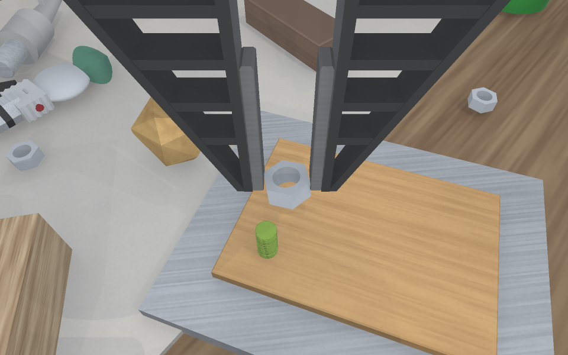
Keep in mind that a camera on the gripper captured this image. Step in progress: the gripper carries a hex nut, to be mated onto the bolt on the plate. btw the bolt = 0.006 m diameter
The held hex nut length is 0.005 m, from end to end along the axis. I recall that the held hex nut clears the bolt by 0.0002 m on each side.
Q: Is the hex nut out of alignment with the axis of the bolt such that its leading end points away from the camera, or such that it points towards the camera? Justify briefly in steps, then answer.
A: Leading end at [288, 192]
10 mm back along its center line: [284, 161]
If it were straight, that would be at [288, 164]
The difference has a component of 3.6 px away from the camera
At about 3.62 px/mm, that's 3.6 / 3.62 = 1.0 mm
Its top leans asin(1.0 / 10) = 6° that way, so its leading end points towards the camera
=> towards

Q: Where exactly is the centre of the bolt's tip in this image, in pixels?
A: [266, 229]

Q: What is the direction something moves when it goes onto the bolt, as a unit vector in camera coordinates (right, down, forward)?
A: [0.00, 0.62, 0.79]

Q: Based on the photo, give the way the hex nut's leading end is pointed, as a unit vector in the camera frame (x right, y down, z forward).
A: [0.09, 0.69, 0.72]

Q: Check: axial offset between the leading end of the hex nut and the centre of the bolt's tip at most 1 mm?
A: no

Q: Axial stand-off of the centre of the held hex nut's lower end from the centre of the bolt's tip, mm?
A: 16.8 mm

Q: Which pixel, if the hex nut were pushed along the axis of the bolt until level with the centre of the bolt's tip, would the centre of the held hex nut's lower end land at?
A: [288, 229]

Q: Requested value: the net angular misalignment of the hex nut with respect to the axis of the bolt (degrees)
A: 8
